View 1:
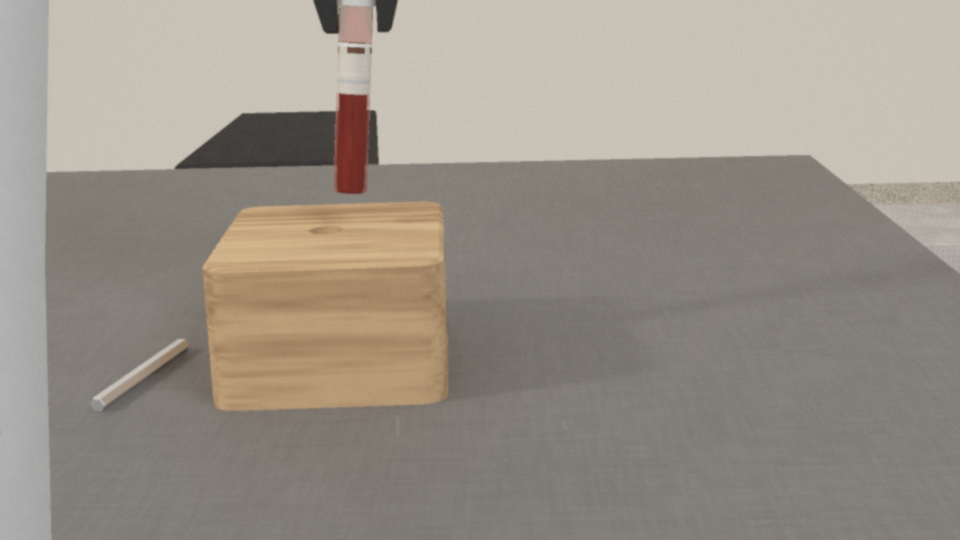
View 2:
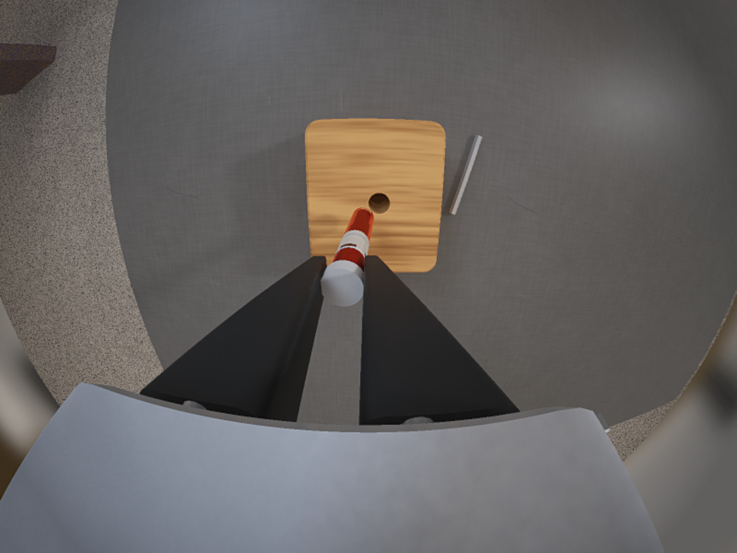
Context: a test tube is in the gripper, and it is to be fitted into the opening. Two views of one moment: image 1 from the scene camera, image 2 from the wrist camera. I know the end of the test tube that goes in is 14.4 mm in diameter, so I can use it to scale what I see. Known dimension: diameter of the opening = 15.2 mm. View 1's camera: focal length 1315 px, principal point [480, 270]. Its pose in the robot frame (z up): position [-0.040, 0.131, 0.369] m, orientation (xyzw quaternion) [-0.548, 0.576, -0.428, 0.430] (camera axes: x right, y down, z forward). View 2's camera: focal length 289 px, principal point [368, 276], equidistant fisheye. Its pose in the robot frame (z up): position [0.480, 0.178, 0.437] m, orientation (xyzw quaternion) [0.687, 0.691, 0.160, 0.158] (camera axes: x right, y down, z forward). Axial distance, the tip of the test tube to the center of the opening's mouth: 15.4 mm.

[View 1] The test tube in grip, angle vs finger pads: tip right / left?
Left
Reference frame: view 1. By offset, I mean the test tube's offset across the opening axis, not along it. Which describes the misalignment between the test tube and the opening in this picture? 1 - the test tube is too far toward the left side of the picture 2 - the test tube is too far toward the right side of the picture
2
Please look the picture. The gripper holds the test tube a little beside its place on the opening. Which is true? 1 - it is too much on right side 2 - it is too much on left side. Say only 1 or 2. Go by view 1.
1
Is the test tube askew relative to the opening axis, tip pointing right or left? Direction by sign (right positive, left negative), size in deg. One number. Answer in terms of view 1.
-5
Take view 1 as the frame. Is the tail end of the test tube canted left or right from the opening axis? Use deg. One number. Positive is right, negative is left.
+5
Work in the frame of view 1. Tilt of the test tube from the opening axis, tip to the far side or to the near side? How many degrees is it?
Near side, 4 deg
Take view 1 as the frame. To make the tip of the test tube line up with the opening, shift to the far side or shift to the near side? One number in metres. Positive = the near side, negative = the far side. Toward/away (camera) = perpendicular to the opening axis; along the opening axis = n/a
+0.0054
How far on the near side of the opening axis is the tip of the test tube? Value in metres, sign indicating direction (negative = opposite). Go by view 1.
-0.0054
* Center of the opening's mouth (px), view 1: [326, 230]
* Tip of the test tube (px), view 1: [350, 191]
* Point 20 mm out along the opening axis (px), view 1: [323, 185]
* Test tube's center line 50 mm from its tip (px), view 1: [353, 76]
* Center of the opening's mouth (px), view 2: [379, 203]
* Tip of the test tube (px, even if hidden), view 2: [363, 217]
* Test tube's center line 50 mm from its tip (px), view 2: [353, 248]
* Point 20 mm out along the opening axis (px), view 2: [380, 209]
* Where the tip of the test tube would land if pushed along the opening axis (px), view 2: [363, 211]
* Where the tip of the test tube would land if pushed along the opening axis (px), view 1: [352, 226]
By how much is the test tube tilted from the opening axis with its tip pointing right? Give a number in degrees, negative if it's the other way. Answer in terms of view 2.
+5
